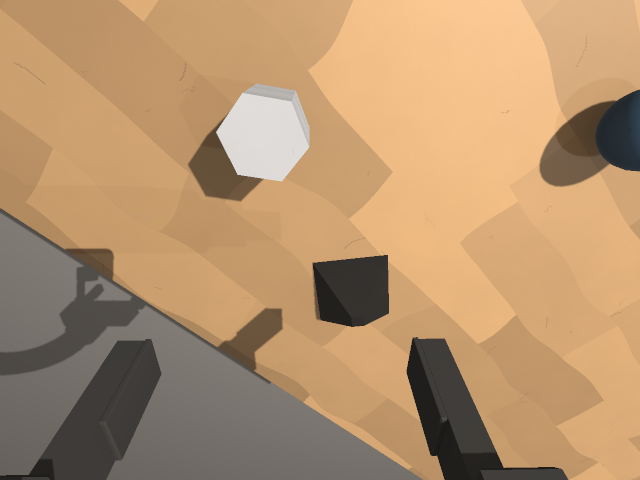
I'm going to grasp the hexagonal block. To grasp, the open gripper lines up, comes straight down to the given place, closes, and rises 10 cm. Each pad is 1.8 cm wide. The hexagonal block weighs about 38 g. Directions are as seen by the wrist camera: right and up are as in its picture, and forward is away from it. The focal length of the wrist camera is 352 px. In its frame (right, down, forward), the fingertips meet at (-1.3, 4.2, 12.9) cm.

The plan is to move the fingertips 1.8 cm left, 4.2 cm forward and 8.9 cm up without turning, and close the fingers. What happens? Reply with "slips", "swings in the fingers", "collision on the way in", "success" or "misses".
success

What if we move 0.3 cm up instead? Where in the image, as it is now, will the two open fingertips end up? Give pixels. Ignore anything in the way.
(157, 346) and (409, 345)

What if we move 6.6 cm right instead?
(338, 356) and (587, 354)

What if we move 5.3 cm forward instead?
(204, 322) and (383, 321)

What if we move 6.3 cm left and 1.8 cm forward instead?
(26, 341) and (248, 340)

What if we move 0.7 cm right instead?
(175, 356) and (427, 354)

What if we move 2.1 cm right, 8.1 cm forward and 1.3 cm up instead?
(255, 289) and (410, 289)
